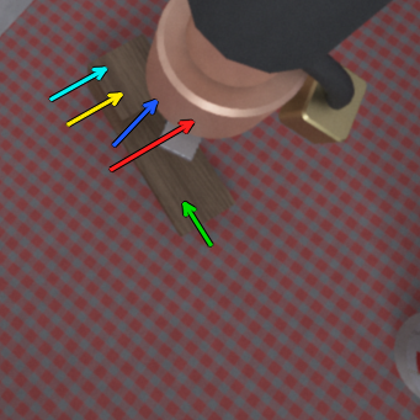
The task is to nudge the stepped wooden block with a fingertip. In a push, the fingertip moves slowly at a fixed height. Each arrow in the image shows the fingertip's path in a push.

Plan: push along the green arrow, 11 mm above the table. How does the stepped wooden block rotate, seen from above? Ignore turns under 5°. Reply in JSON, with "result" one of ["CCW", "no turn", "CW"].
{"result": "no turn"}
